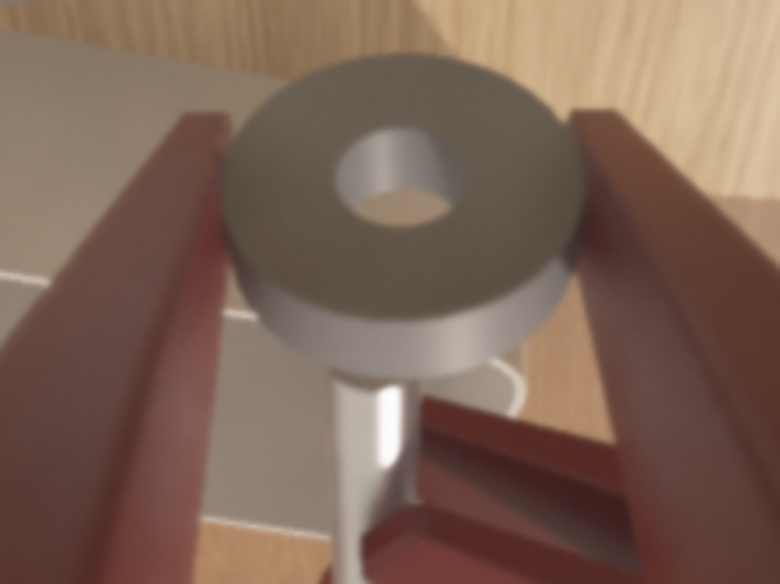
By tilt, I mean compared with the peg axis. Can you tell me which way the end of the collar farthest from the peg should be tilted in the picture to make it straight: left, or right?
Right

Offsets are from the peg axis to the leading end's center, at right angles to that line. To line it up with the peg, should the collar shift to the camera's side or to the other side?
the other side

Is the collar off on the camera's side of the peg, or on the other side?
the camera's side

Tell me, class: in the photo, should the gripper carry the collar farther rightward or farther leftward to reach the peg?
It should carry it farther leftward.

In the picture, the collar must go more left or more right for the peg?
More left

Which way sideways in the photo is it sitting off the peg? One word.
right
